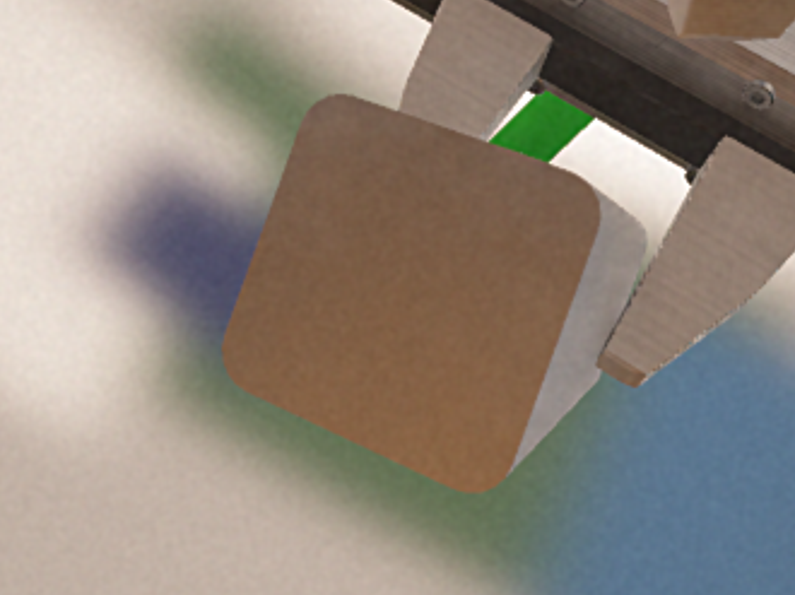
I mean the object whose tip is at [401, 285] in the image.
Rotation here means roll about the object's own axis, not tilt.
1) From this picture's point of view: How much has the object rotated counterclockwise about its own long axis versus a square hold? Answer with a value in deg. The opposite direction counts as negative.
11
